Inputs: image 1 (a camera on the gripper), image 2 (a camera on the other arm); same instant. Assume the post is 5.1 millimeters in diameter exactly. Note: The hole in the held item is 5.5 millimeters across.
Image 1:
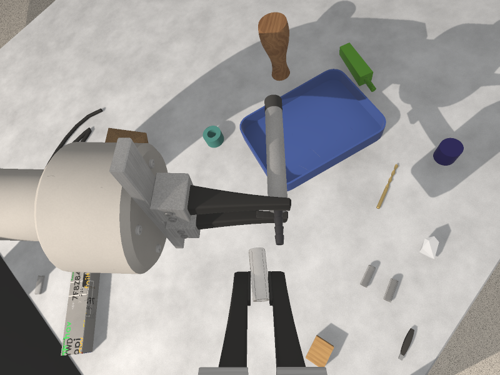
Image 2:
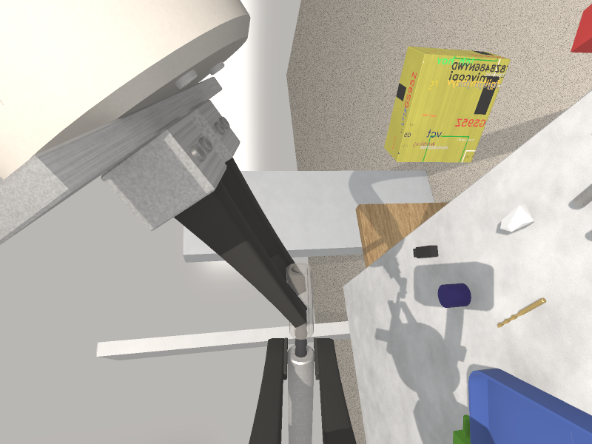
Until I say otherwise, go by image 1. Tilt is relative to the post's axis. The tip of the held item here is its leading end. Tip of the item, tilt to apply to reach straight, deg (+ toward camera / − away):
1.9°
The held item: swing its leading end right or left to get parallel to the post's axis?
Right
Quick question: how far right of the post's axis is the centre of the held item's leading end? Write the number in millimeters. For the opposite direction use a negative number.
-12.2
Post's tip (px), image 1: [279, 244]
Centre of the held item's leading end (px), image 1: [256, 249]
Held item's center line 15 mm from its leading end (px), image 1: [259, 278]
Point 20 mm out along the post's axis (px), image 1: [281, 283]
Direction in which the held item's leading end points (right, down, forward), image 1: [-0.08, -0.88, 0.47]
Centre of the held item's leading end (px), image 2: [301, 332]
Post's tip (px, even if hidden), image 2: [301, 315]
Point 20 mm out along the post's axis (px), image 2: [301, 272]
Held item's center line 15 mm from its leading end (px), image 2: [300, 295]
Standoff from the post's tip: 2.9 mm
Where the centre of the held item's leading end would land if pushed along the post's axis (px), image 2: [301, 338]
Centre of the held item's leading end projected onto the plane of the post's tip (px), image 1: [256, 244]
